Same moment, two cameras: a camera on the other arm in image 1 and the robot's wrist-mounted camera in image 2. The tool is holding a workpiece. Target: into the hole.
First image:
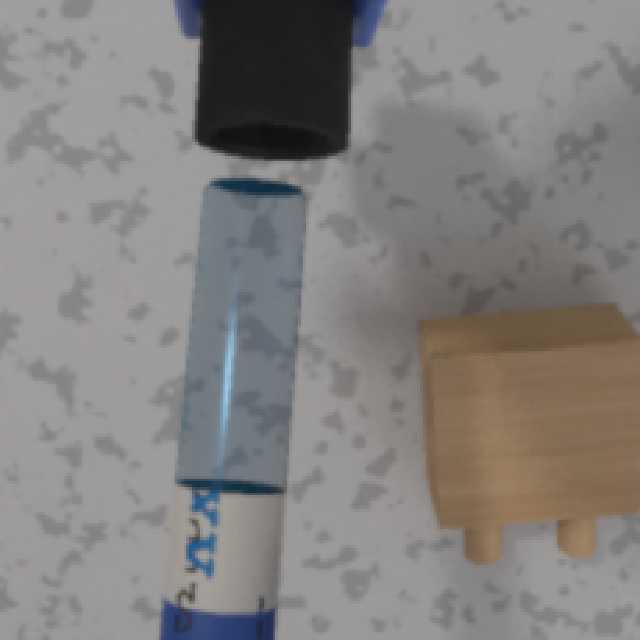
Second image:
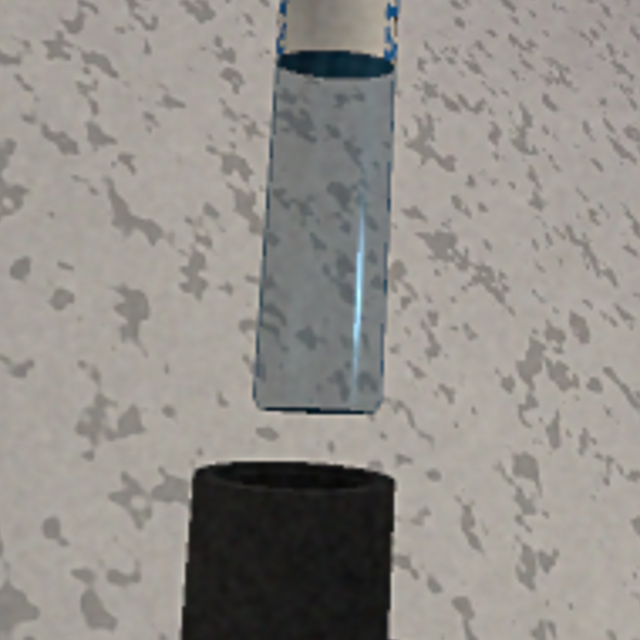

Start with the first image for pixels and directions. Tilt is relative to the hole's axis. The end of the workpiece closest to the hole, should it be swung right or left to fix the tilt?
It should be swung left.
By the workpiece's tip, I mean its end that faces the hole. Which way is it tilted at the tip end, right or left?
right
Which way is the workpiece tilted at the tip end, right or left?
Right
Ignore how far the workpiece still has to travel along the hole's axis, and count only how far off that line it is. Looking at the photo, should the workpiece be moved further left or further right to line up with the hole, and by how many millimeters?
Further right, 1.4 mm
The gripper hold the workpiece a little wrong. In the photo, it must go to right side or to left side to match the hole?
Right side
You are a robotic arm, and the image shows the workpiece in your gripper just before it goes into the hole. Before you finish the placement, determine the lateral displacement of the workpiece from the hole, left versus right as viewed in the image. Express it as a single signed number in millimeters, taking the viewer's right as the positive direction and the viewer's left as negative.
-1.4 mm
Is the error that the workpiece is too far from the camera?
No
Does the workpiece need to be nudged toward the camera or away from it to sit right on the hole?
Away from it
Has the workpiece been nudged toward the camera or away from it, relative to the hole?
Toward it
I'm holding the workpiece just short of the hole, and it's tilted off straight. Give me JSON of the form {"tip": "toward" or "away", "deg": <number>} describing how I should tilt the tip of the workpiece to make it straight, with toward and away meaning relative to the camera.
{"tip": "away", "deg": 2.0}
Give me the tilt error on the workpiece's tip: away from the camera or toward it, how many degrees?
Toward the camera, 2.0°
